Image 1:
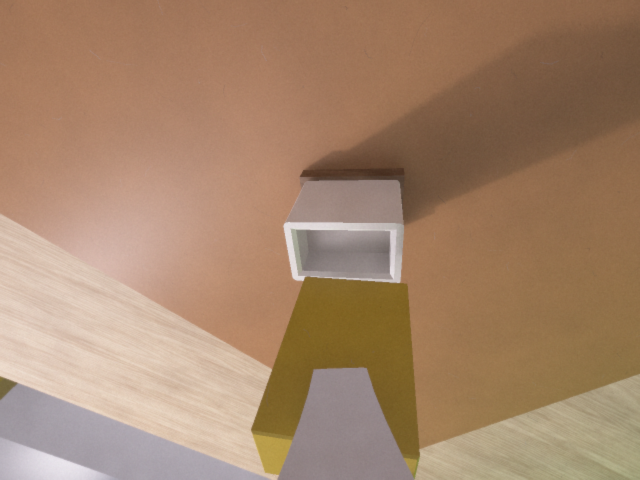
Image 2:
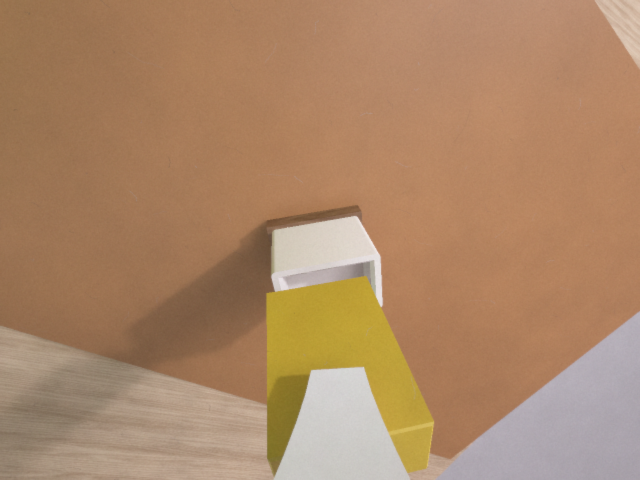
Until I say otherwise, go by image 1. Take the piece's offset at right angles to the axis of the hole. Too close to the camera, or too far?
Too far.
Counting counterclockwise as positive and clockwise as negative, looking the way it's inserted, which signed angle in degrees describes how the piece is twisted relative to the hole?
-2°
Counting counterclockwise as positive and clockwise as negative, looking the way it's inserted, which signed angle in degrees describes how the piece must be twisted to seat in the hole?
2°
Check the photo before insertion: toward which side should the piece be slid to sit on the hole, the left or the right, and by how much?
The left, 8.2 mm
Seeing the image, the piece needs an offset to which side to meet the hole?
The left
